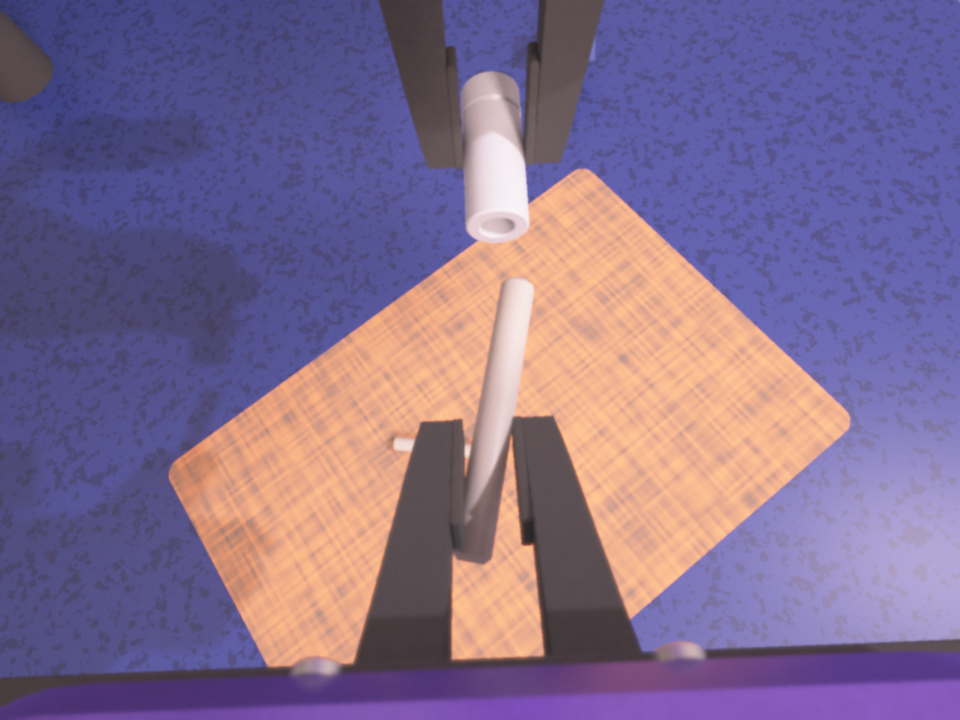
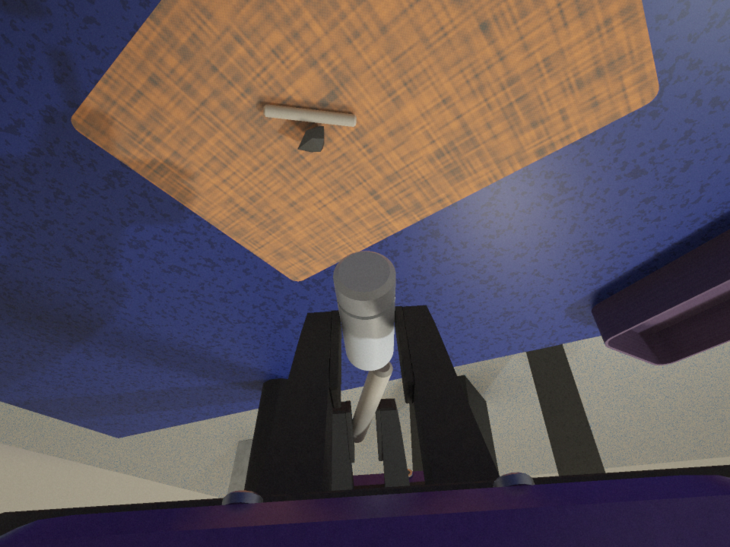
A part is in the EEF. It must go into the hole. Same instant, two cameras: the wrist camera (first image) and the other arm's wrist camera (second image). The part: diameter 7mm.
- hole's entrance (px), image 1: (497,227)
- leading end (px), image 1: (518,282)
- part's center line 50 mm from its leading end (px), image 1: (475,533)
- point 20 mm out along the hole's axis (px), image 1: (502,315)
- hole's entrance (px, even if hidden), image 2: (369,349)
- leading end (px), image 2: (382,365)
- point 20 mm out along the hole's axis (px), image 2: (371,377)
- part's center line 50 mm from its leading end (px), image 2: (357,430)
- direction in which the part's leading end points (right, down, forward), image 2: [0.17, -0.69, -0.71]
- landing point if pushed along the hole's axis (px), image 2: (382,346)
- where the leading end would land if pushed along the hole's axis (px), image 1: (514,228)
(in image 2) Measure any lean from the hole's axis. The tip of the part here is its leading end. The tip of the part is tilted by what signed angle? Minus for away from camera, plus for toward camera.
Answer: -6°
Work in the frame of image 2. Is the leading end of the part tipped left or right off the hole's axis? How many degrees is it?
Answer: right, 12°
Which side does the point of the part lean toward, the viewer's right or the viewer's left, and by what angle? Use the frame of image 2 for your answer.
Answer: The viewer's right, 12°
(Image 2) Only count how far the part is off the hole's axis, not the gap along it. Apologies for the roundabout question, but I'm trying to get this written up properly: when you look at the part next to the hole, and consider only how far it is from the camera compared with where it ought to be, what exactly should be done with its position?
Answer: Move it closer to the camera
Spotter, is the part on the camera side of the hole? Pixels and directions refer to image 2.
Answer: No
